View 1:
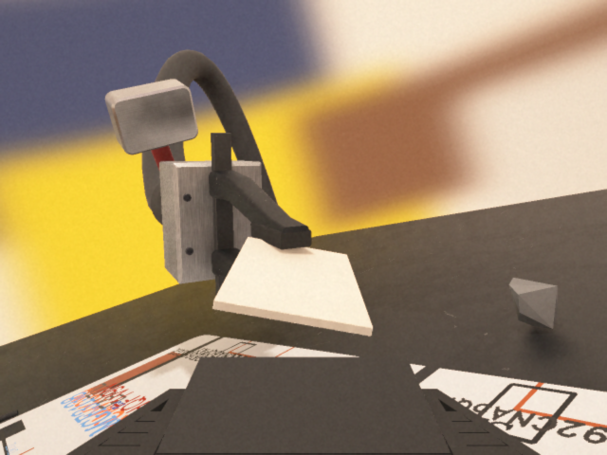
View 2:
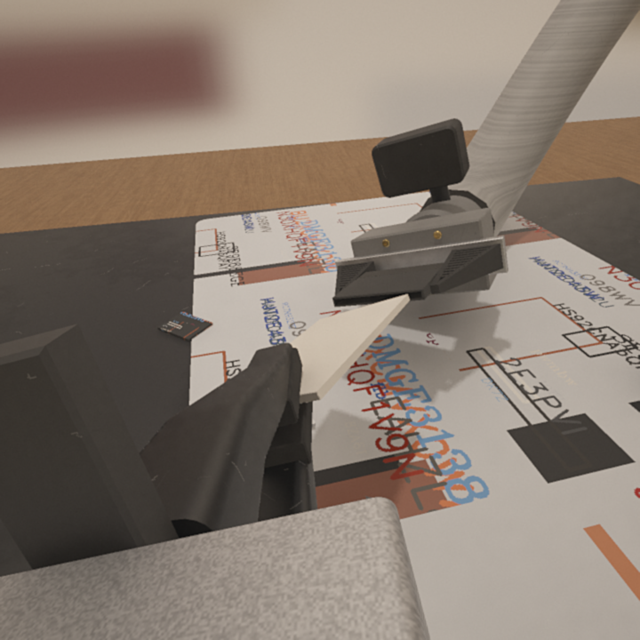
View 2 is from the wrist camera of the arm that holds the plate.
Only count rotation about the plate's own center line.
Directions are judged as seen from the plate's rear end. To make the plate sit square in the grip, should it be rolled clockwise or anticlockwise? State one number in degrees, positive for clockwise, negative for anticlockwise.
+10
